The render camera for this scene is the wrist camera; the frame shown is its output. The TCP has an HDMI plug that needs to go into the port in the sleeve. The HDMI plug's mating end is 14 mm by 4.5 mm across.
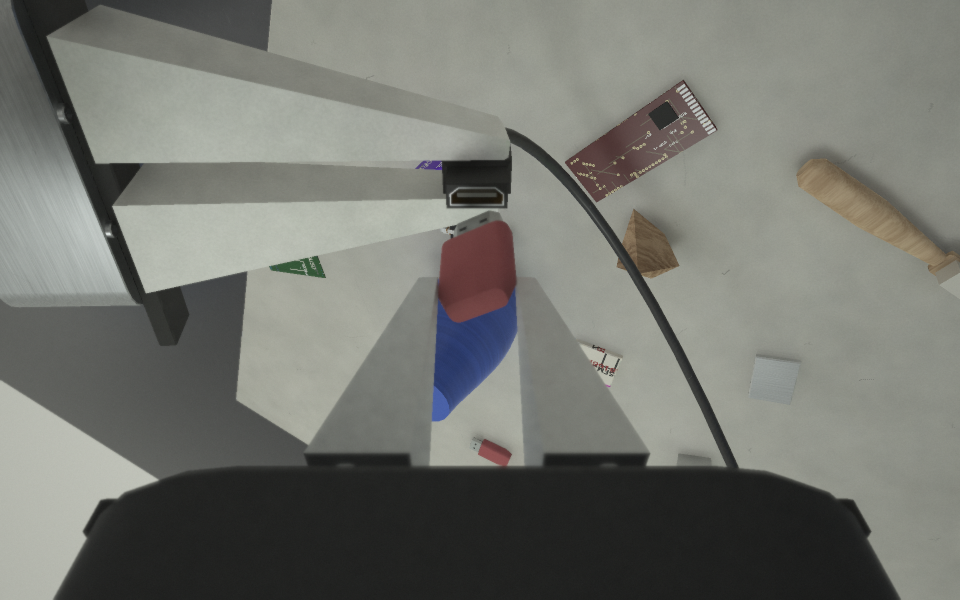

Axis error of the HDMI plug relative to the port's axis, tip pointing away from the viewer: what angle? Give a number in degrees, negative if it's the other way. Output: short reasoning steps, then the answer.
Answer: If it were straight, the HDMI plug would be seen about 32° from end-on
It's seen about 32° from end-on
Its back end leans 32 - 32 = 0°
Answer: 0

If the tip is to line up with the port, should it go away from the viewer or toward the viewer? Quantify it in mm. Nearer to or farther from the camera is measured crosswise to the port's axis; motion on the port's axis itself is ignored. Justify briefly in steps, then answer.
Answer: Tip at (476, 222), port at (476, 196)
Gap along the axis ≈ 6.7 mm
Pushed straight in, it lands at (476, 210)
Its miss has a component of 13.7 px away from the viewer
Scale that way ≈ 3.07 px/mm
Offset = 13.7 / 3.07 = 4.5 mm
Answer: 4.5 mm toward

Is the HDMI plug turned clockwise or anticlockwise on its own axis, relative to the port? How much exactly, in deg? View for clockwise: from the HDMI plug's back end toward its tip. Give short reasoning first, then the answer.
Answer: Across its tip, its midline runs from (454, 232) to (499, 213)
Matched to the port, that would run from (451, 222) to (501, 222)
So it's rolled about 26° anticlockwise
Answer: 26° anticlockwise

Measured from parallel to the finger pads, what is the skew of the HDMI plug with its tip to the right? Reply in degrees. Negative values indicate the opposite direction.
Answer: 0
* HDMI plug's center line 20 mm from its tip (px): (476, 265)
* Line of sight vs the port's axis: 30°
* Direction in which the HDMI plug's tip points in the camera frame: [0.00, -0.64, 0.77]
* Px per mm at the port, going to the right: 3.5
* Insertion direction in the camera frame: [0.00, -0.64, 0.77]
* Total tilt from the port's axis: 0°
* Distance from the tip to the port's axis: 4.5 mm
